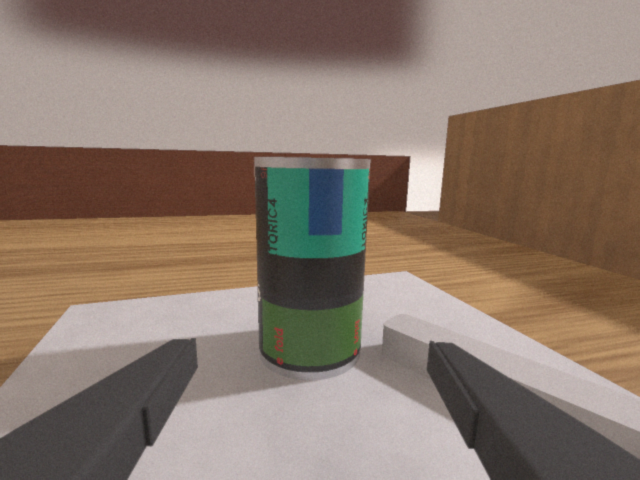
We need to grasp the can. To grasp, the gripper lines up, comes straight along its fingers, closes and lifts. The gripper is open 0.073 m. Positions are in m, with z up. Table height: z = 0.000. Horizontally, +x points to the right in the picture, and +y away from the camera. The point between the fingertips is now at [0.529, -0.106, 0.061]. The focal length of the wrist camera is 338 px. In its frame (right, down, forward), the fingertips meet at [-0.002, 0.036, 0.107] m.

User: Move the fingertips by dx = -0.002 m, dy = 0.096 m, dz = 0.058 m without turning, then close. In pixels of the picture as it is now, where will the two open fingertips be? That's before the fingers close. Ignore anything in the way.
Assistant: [248, 163] and [380, 165]

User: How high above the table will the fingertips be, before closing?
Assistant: 0.119 m

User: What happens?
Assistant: It's held firmly, and lifts cleanly.
